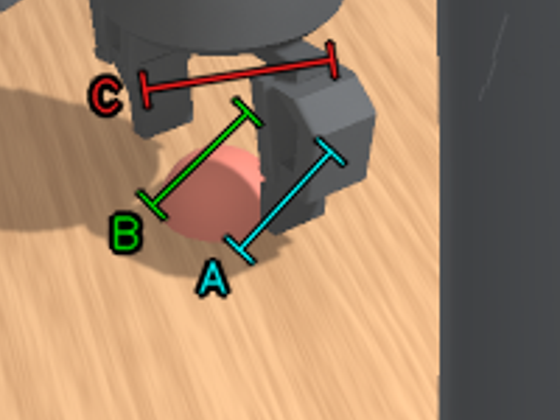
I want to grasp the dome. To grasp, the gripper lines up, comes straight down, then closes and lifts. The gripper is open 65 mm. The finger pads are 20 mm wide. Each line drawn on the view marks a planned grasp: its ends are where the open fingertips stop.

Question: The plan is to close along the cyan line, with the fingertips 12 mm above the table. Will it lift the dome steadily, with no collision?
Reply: No.
